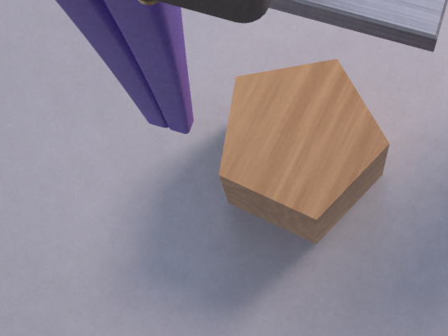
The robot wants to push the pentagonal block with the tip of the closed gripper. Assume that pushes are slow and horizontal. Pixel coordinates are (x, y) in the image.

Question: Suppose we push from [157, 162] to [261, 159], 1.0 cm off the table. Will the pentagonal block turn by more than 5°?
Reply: No.
